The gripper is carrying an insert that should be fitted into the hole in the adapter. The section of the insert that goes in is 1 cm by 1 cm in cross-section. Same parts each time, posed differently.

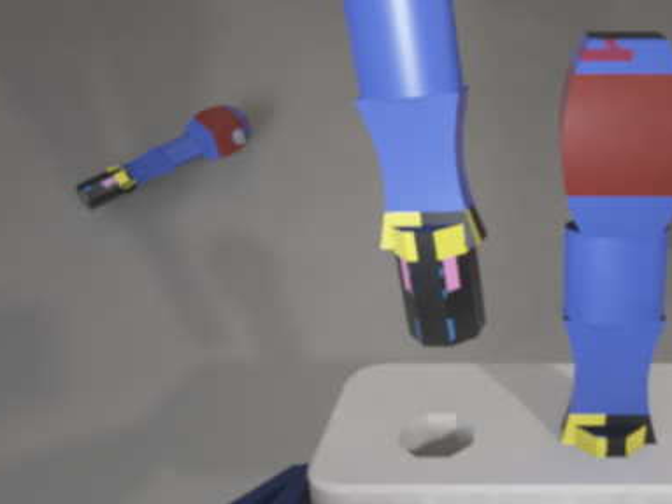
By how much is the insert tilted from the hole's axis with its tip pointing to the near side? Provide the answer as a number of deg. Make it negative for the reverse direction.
+3
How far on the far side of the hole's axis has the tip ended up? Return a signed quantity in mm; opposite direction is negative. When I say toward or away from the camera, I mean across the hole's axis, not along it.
+2.9

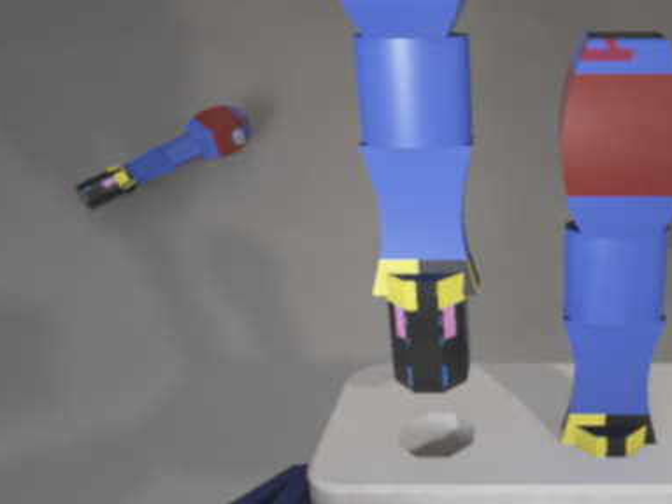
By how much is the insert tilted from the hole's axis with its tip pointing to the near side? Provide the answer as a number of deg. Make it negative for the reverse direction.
0
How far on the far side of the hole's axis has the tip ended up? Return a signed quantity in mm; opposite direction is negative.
0.0

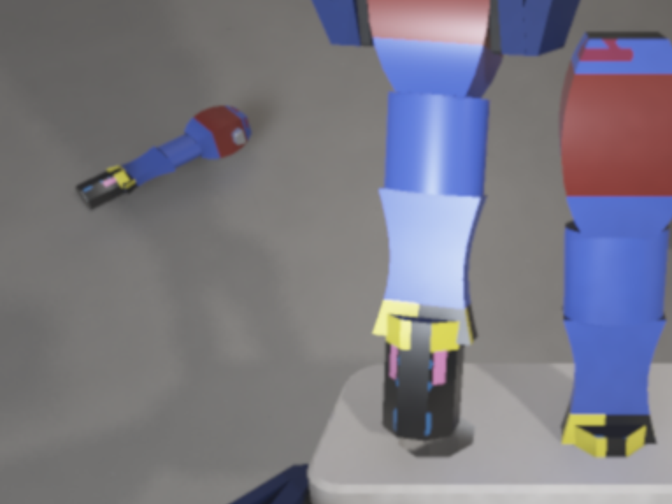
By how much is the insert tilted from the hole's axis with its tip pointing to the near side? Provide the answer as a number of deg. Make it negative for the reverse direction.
+12
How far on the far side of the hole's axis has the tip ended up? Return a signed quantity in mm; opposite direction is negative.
-1.8

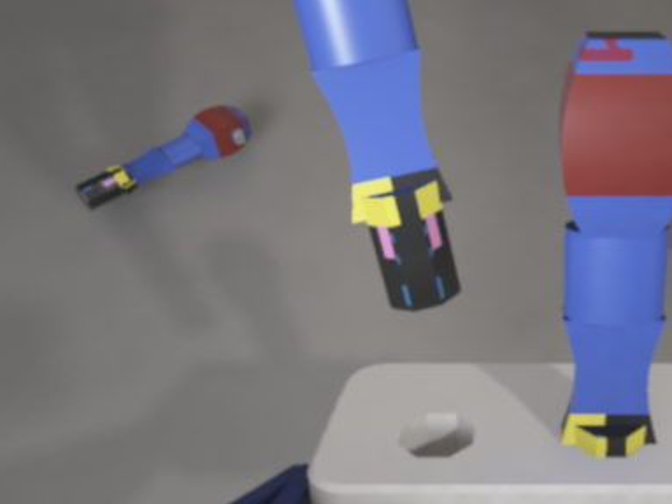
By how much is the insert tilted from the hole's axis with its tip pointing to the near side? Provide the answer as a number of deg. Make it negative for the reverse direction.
+2
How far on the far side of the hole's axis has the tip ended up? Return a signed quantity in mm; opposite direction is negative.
+6.1

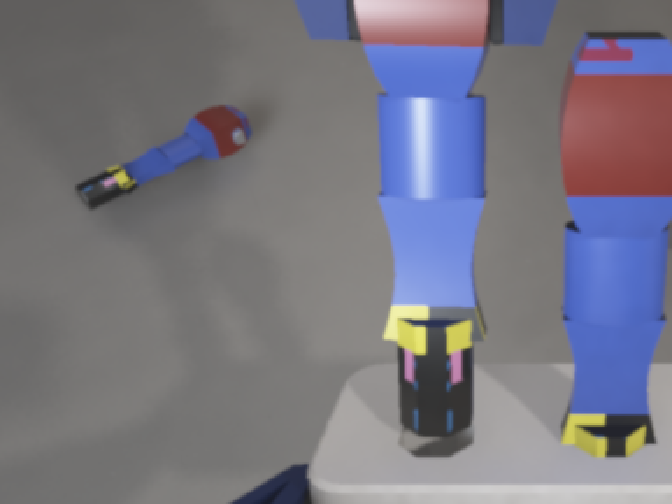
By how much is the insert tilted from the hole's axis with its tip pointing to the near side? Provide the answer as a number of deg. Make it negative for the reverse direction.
+5
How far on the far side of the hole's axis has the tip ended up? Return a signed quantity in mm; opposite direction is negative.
-0.2
